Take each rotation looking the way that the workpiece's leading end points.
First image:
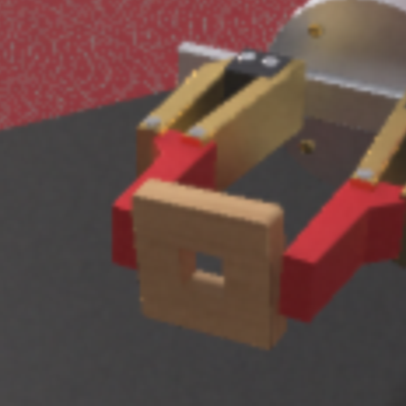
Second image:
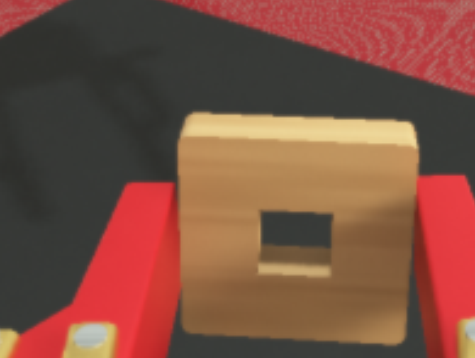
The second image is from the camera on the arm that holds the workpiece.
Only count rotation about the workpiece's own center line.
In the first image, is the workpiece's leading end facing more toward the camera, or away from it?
toward
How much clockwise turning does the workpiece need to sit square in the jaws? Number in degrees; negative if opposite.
-4
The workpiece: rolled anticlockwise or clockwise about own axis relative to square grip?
clockwise
